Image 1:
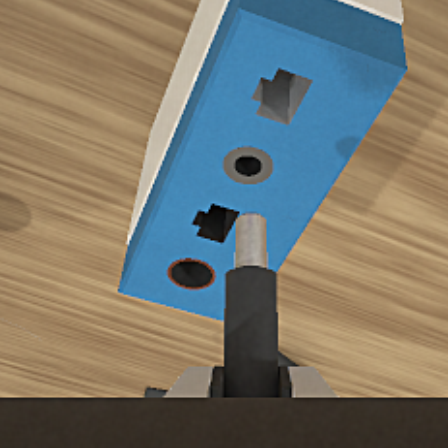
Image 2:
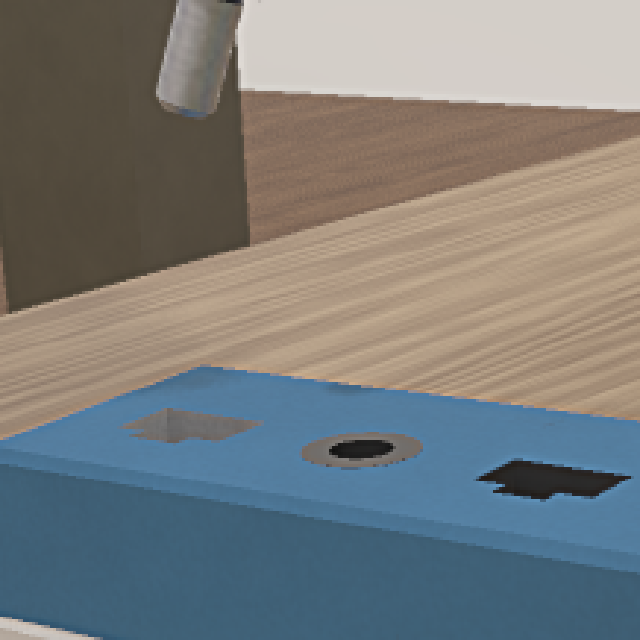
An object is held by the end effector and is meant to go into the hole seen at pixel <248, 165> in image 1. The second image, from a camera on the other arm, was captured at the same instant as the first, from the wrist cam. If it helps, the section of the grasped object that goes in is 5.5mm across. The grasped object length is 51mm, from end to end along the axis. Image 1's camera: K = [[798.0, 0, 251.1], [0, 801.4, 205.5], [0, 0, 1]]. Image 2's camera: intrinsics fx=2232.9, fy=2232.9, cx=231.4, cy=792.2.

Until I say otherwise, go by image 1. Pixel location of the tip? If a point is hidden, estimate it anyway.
[251, 216]
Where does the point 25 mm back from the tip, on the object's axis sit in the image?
[251, 356]
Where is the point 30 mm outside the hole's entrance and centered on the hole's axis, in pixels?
[239, 273]
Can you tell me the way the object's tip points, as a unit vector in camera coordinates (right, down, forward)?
[0.00, -0.90, 0.43]
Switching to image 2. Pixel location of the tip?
[183, 111]
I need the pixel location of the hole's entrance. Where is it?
[361, 449]
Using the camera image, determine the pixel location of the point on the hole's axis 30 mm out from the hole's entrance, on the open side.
[345, 108]
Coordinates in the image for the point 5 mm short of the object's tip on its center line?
[197, 54]
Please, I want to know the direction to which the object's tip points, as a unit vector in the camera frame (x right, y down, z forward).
[-0.26, 0.85, 0.45]
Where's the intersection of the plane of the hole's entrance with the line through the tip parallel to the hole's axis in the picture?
[208, 439]
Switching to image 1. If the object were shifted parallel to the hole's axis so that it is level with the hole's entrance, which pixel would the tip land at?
[258, 109]
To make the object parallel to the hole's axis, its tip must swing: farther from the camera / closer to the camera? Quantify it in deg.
Farther, 19°
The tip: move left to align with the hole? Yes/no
Yes
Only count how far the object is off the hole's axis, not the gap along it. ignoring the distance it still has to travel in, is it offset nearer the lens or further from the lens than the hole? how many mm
nearer the lens, 15.5 mm
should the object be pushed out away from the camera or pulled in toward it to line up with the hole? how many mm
pushed out away from the camera, 15.5 mm
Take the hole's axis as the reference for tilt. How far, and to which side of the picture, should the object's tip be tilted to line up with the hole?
4° to the right
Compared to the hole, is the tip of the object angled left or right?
Left.
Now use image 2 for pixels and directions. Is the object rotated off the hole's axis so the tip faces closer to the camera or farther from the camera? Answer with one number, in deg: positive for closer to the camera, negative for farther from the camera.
-3
